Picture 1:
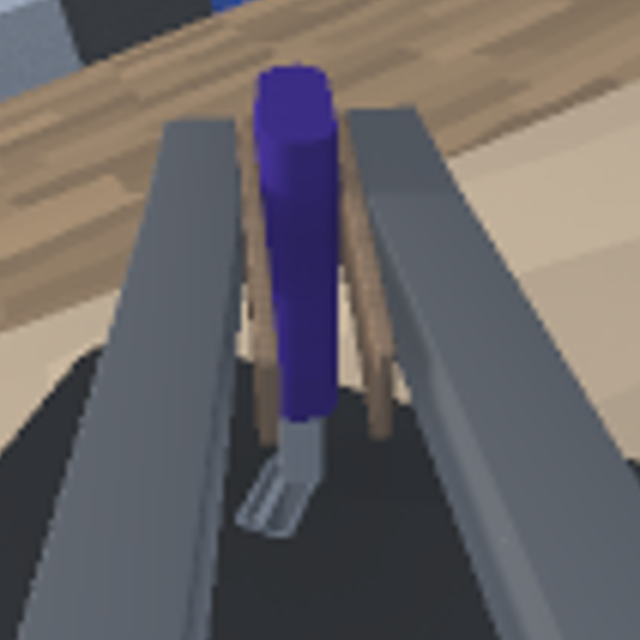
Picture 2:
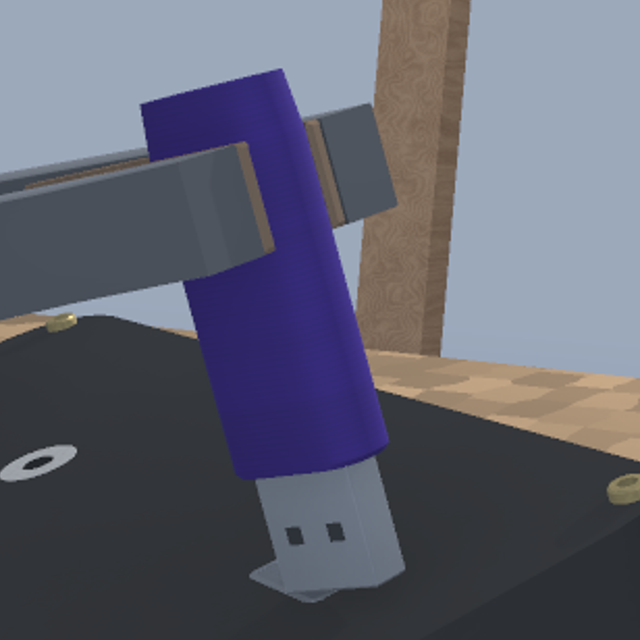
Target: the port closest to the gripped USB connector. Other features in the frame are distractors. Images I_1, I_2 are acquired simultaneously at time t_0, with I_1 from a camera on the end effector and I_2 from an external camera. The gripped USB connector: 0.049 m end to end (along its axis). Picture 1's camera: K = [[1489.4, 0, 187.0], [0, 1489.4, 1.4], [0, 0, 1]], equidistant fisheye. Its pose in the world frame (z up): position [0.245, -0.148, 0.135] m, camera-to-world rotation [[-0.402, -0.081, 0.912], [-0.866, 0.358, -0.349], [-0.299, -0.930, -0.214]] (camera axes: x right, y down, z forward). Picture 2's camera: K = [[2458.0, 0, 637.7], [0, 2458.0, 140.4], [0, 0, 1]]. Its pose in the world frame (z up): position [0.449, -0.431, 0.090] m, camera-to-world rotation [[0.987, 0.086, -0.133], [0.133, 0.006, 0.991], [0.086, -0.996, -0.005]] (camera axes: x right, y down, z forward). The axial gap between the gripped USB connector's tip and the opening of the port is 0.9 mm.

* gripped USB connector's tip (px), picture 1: (299, 449)
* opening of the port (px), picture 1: (279, 496)
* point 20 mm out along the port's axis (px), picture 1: (301, 358)
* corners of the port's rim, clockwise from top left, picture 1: (275, 459), (315, 471), (283, 534), (241, 521)
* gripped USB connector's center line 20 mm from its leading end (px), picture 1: (298, 323)
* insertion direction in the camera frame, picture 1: [-0.09, 0.93, 0.37]
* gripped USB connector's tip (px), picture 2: (345, 582)
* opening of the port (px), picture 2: (305, 575)
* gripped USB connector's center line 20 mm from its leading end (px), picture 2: (291, 382)
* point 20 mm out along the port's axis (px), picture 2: (246, 390)
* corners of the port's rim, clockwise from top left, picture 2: (254, 574), (297, 552), (357, 576), (313, 600)
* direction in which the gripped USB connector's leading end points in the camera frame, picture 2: [0.25, 0.96, 0.08]
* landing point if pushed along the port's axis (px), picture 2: (348, 591)
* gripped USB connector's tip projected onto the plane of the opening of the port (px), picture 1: (298, 455)
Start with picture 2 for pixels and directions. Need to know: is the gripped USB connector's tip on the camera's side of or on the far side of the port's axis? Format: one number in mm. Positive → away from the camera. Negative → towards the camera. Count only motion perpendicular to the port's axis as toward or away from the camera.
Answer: -7.5
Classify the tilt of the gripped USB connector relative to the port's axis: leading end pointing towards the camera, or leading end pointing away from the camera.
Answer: towards
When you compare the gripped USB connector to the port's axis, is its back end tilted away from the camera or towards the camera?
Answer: away
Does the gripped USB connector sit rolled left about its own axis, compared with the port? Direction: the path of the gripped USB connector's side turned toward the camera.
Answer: no
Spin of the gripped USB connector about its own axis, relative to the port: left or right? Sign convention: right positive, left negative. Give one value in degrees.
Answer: 22
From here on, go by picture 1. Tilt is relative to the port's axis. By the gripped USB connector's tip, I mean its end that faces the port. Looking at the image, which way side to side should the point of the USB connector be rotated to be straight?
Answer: Left
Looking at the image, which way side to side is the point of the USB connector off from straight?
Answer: Right
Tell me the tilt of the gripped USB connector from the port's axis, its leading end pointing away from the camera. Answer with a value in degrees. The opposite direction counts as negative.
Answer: 6
